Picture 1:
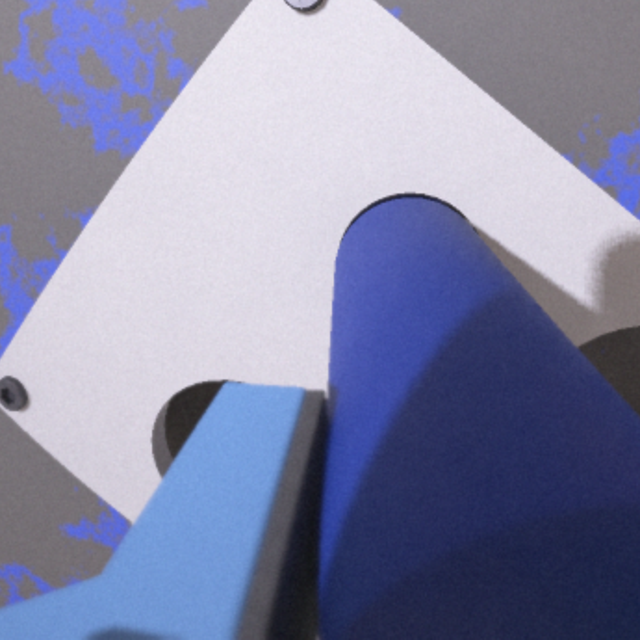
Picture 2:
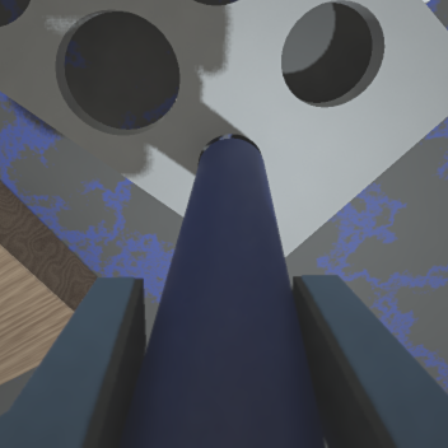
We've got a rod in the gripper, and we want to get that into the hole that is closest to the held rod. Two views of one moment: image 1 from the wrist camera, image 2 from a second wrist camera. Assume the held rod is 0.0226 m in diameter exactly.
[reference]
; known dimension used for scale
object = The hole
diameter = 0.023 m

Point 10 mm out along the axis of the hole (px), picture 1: (408, 284)
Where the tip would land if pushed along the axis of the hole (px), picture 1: (411, 265)
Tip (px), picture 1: (410, 272)
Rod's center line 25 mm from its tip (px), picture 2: (230, 210)
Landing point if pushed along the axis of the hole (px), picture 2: (230, 164)
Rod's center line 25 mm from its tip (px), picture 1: (429, 328)
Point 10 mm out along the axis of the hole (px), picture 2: (233, 177)

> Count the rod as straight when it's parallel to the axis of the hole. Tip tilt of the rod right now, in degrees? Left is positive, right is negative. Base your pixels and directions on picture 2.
-7°

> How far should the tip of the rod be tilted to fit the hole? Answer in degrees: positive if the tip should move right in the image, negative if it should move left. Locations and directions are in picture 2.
-7°
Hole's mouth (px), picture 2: (230, 164)
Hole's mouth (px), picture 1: (411, 266)
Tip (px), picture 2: (231, 169)
